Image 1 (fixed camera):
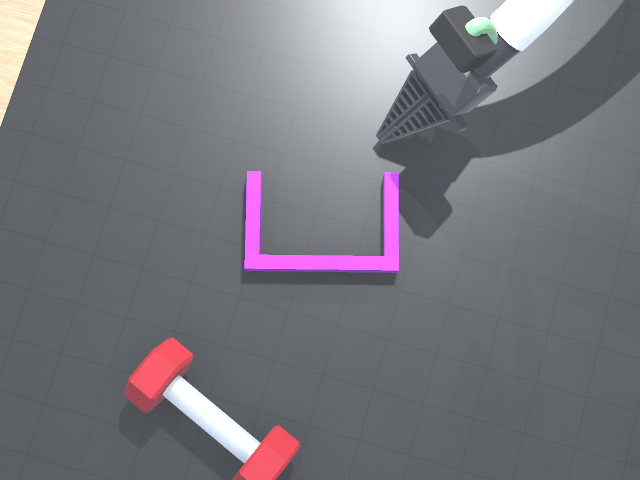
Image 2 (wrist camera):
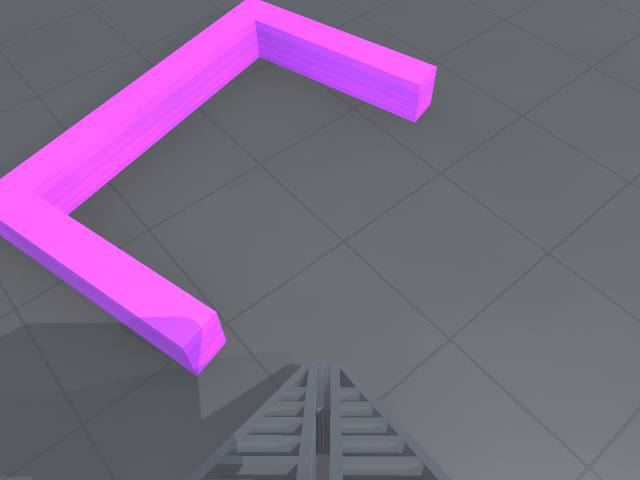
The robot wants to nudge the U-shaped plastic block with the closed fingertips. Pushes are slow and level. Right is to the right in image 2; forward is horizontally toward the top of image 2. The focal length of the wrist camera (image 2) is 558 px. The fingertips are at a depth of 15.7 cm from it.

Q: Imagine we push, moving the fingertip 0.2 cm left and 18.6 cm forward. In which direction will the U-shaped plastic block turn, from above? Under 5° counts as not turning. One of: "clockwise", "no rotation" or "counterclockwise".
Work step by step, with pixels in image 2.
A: The push goes from (324, 384) to (318, 13).
In image 2, it goes mostly up.
The center of mass is at (198, 130).
The push's line passes right of the center of mass.
Pushing up, right of the center of mass, turns it counterclockwise.
Answer: counterclockwise

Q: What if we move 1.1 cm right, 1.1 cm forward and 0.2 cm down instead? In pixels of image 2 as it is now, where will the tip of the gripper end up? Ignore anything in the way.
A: (360, 349)

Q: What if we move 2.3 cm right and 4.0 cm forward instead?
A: (394, 264)
